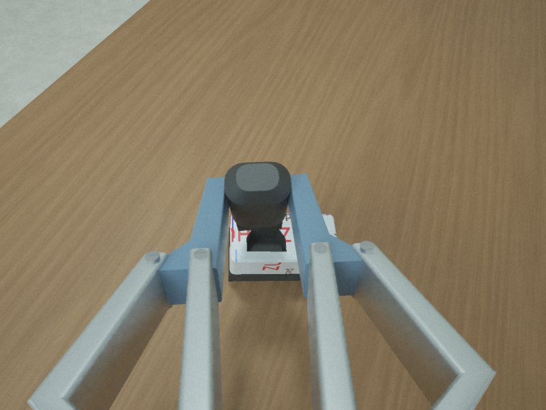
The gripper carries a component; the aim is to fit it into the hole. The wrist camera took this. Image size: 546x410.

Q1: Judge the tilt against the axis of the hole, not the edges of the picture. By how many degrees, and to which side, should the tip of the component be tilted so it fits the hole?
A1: 4.1° to the left

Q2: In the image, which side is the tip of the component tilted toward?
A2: Right

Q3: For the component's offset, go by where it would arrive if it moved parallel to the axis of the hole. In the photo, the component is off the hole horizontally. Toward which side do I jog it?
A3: The right side

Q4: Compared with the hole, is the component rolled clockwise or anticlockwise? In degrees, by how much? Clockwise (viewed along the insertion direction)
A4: 0.7° anticlockwise

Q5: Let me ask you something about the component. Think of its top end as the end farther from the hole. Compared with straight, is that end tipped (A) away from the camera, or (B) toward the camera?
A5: B

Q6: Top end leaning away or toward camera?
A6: toward

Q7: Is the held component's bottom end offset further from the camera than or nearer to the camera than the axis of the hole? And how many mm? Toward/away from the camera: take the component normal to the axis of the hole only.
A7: 0.5 mm further

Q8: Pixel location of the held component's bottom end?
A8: (259, 217)

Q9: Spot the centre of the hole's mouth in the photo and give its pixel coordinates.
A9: (266, 240)

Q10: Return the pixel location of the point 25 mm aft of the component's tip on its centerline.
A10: (258, 202)

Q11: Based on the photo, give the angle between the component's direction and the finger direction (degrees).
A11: 54.5

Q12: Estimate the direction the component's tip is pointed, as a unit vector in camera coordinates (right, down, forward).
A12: [-0.02, 0.32, 0.95]

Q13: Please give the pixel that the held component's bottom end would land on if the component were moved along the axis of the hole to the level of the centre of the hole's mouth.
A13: (254, 236)
